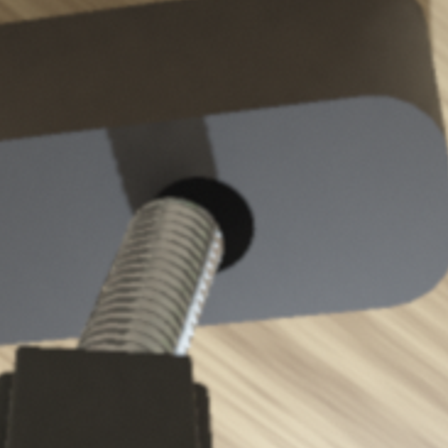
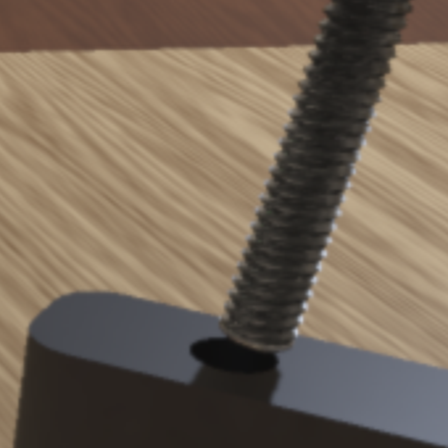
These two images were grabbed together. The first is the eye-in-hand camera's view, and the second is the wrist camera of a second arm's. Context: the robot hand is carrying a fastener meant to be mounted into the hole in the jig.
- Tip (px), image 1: [175, 238]
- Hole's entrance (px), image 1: [199, 226]
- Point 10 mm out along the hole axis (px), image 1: [194, 270]
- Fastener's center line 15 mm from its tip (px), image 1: [144, 317]
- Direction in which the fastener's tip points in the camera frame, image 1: [0.26, -0.52, 0.81]
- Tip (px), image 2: [254, 336]
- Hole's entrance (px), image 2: [233, 355]
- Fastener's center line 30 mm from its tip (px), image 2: [335, 103]
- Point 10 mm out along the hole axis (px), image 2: [247, 279]
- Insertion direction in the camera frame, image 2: [-0.08, 0.85, 0.52]
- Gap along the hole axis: 3 mm
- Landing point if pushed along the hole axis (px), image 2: [250, 360]
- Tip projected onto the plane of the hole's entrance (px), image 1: [177, 225]
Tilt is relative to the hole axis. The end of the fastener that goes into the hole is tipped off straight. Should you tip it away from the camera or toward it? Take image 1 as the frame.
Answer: away
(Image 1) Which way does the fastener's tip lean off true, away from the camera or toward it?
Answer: Toward
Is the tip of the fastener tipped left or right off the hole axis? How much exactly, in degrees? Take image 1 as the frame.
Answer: Right, 6°
